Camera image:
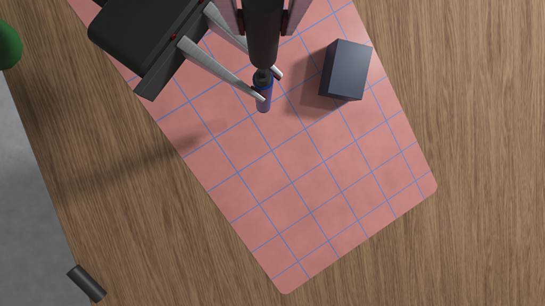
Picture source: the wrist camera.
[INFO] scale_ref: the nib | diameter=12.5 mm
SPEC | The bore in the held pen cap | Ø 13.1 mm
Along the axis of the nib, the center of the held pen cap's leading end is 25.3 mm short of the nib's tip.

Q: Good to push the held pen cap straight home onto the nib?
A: Yes. It's lined up and straight, so slide it straight on.

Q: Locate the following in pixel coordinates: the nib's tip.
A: (263, 70)

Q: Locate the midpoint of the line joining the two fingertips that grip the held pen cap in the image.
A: (262, 32)

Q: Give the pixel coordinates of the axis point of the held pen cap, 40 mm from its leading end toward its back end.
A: (262, 17)

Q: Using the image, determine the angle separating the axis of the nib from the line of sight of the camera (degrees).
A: 19.2°

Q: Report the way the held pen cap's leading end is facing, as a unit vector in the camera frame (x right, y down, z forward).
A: [-0.04, 0.01, 1.00]

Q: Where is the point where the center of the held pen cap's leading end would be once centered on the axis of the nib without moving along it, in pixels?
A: (262, 55)
